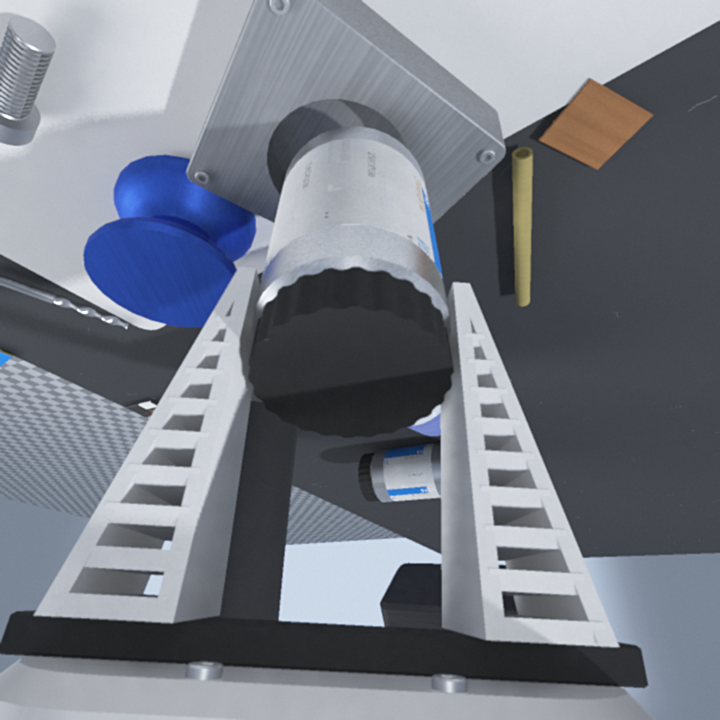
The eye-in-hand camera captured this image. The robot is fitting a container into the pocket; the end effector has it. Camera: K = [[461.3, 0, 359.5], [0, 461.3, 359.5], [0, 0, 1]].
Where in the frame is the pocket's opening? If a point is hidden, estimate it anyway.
(338, 170)

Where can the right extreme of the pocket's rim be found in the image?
(408, 177)

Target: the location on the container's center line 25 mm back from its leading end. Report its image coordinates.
(353, 239)

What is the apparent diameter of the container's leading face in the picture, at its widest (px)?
129

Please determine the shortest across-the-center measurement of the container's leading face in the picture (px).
119

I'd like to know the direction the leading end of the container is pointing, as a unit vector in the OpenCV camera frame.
[0.00, -0.74, 0.67]

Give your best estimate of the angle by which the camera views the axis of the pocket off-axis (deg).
37

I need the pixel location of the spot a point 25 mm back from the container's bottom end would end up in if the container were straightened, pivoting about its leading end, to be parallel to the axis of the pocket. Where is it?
(351, 251)

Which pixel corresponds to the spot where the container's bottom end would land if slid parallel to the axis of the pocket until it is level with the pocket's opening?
(356, 176)

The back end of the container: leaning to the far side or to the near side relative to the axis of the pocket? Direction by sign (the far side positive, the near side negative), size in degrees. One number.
-11

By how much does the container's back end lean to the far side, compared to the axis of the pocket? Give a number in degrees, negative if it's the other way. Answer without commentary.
-11

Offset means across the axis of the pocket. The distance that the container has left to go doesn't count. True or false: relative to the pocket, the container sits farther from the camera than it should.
True

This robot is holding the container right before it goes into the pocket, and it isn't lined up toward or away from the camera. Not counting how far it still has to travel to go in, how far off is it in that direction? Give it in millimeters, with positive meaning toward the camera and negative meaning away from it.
-1.7 mm

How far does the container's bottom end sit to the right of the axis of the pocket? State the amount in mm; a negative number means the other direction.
6.2

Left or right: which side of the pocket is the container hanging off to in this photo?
right

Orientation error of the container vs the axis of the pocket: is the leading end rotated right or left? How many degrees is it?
1° left

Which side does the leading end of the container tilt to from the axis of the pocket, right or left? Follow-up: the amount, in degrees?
1° left
